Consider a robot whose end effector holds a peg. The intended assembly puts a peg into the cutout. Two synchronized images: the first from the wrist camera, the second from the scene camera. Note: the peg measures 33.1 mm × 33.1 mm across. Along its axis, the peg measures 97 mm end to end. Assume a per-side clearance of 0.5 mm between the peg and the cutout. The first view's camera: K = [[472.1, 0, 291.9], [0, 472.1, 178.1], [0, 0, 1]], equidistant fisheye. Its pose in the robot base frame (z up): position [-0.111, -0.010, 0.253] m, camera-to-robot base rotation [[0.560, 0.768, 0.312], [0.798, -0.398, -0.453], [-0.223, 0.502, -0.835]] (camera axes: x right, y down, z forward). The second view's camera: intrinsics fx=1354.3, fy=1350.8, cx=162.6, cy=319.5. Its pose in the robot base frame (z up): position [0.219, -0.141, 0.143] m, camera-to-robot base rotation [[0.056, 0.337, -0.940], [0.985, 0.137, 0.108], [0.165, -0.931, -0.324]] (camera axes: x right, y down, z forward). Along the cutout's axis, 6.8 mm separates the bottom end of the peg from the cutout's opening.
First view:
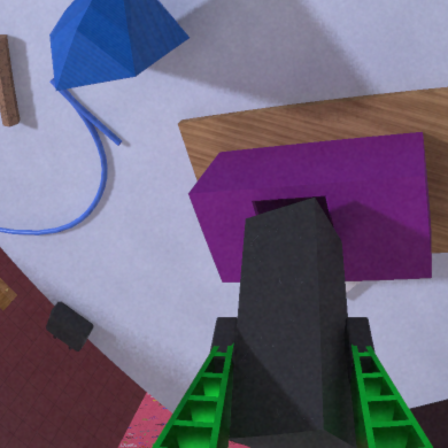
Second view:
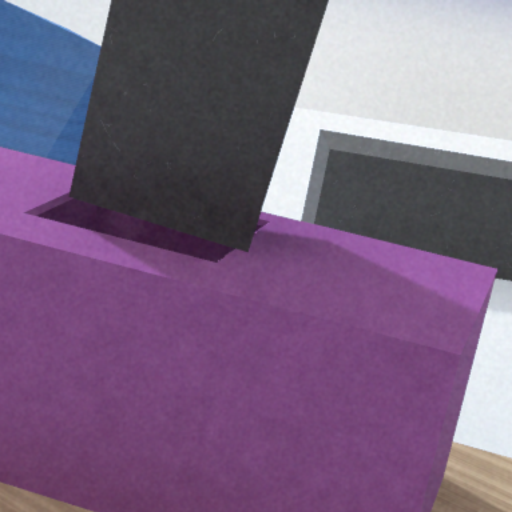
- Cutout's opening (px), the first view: (296, 230)
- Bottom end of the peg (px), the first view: (295, 230)
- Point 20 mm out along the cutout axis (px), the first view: (286, 257)
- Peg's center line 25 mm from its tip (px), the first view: (295, 276)
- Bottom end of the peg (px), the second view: (176, 179)
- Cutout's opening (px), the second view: (152, 217)
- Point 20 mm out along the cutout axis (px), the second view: (170, 111)
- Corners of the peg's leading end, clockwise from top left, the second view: (113, 114), (274, 164), (248, 252), (68, 196)
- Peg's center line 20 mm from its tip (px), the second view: (202, 85)
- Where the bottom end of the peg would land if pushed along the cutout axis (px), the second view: (170, 214)
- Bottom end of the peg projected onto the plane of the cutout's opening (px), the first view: (298, 221)
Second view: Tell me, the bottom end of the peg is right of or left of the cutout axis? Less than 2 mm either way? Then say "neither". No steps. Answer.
Right
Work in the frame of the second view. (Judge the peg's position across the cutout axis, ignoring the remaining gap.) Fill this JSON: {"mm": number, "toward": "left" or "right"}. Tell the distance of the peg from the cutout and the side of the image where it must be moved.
{"mm": 3, "toward": "left"}
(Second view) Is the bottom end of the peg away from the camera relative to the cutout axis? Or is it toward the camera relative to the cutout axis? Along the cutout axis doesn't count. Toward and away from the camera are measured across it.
Away
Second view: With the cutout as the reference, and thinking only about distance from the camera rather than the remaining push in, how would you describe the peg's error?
Further from the camera than the target
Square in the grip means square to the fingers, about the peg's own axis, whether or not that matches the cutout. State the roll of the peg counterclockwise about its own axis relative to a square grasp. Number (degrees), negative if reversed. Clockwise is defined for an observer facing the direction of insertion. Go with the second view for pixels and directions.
+24.6
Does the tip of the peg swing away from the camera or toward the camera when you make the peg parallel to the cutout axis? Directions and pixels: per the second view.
Toward
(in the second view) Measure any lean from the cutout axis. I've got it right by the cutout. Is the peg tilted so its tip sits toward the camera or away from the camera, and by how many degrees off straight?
Tip away from the camera, 18.0°
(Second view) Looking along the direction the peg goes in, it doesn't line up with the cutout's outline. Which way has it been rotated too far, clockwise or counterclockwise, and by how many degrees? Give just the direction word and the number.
counterclockwise 10.4
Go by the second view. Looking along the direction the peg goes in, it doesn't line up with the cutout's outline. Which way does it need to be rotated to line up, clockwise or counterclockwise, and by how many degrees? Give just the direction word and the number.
clockwise 10.4
